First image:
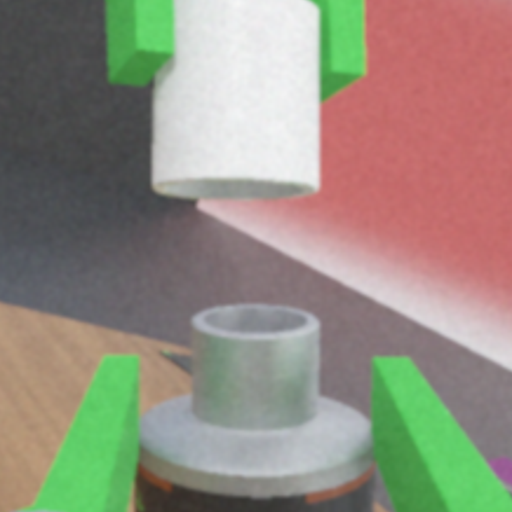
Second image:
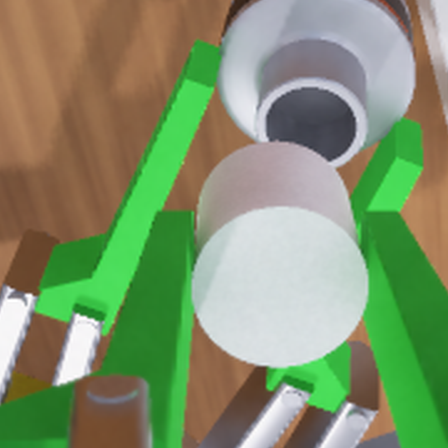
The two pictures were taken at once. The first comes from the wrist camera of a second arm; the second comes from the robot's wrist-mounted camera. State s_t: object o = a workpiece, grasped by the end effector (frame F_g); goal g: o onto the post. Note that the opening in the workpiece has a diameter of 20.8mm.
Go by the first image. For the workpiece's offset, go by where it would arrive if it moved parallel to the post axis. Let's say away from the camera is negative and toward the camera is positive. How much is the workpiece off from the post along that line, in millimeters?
+5.0 mm

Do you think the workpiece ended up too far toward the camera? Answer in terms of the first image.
Yes

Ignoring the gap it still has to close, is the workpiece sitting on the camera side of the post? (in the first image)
Yes

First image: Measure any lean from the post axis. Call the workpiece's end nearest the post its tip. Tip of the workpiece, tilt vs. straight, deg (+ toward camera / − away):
15°

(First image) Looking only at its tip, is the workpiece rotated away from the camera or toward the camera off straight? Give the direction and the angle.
Toward the camera, 15°

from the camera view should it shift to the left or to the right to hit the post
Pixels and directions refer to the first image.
to the right

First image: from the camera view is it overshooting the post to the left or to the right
to the left
